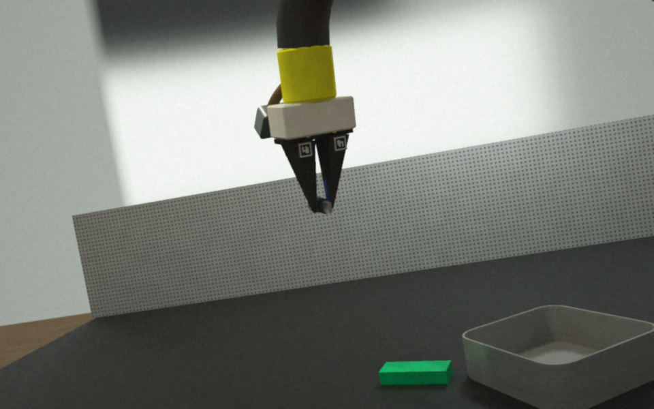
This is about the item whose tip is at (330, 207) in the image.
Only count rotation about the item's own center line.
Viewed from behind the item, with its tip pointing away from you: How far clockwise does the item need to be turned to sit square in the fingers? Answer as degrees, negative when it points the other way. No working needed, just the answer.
-4
